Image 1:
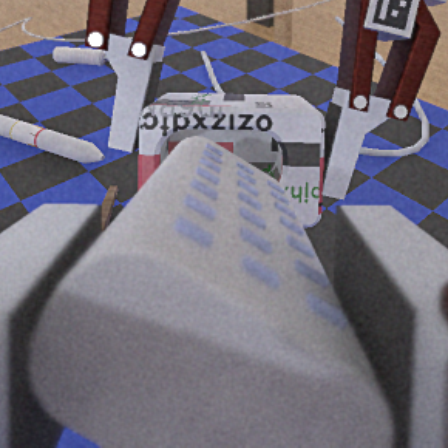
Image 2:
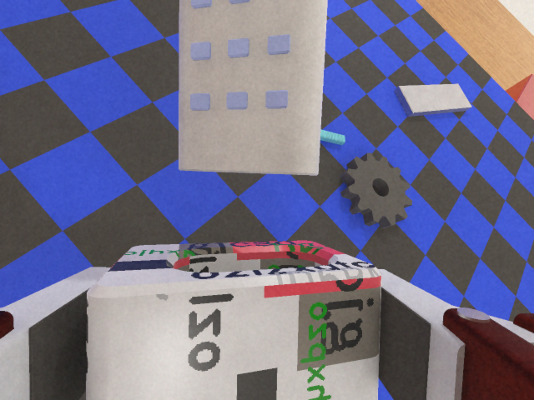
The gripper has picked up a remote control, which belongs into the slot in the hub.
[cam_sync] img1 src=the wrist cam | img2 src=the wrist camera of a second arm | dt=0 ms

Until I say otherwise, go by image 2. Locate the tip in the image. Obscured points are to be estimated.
(248,172)
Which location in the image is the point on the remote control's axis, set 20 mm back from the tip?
(250,99)
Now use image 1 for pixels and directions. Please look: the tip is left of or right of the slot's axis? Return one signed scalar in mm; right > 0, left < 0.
2.2
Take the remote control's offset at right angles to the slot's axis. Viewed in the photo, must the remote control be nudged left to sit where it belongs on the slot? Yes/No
Yes
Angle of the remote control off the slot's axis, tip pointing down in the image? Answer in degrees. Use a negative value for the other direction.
4
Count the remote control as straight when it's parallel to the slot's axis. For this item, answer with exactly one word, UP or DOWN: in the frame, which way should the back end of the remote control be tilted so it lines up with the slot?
DOWN
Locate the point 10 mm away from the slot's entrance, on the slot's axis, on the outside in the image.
(220,171)
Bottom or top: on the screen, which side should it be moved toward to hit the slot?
top
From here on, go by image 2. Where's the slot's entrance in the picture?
(254,255)
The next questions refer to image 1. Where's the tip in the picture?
(226,186)
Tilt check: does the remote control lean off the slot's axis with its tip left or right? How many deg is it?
1° left
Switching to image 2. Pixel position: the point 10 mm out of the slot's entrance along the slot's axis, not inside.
(255,220)
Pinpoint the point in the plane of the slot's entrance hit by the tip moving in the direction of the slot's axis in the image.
(246,255)
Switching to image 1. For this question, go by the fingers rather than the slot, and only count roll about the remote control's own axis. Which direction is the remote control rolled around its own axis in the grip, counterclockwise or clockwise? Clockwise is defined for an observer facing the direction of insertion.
clockwise
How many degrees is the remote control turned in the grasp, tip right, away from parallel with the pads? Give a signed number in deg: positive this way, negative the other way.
1
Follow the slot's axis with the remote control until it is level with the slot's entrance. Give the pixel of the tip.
(227,167)
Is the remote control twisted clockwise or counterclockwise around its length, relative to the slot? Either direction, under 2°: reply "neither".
clockwise
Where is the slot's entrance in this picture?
(221,164)
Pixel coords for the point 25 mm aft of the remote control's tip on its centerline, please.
(225,208)
